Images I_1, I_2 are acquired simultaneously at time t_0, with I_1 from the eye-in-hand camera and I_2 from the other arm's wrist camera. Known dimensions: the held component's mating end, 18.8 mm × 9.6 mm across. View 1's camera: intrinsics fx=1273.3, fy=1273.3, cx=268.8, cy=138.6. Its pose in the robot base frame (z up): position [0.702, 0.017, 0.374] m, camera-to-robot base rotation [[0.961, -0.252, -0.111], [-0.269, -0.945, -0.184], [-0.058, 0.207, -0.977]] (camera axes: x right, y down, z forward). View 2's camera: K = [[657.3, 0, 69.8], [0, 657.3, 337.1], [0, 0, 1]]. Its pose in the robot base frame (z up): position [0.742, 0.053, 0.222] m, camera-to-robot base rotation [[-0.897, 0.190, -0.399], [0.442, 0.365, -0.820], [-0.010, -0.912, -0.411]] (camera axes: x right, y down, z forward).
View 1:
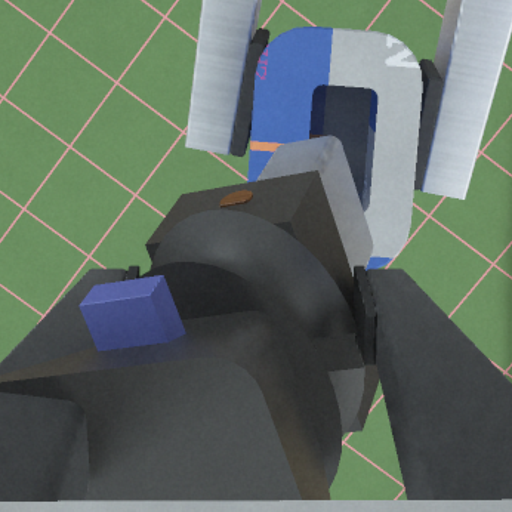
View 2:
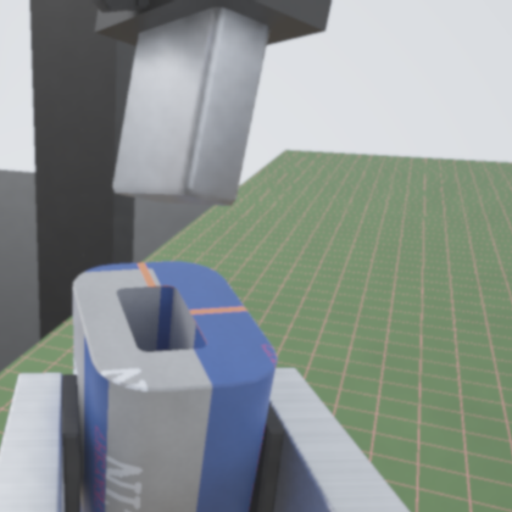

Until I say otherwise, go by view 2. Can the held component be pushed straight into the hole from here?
Not yet. Tilt the held component's tail end 6 degrees to the left and 24 degrees nearer to the camera, pivoting on its tip. Roll it 19 degrees clockwise, as seen from its tail end. Move the held component 5.8 mm nearer to the camera. Then push it straight in.
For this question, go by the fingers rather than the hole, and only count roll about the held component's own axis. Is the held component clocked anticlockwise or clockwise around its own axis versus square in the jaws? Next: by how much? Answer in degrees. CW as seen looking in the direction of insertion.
19 degrees anticlockwise
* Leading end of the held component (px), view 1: [326, 197]
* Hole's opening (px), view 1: [341, 149]
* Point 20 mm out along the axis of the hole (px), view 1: [344, 162]
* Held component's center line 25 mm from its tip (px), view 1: [279, 290]
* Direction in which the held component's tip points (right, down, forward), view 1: [0.27, -0.42, 0.87]
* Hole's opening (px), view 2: [158, 315]
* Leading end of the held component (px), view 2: [169, 199]
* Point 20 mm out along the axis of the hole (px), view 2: [168, 185]
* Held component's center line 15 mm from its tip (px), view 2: [189, 91]
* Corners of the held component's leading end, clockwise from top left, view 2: [111, 192], [182, 194], [235, 206], [159, 202]
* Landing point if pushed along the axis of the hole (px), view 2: [162, 298]
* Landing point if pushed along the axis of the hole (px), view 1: [325, 183]
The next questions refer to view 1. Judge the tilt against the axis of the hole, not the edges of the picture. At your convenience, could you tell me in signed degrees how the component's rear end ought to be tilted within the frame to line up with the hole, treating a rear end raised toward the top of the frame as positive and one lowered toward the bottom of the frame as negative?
+20°
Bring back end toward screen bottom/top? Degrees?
Toward screen top, 20°
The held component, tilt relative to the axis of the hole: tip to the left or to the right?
Right
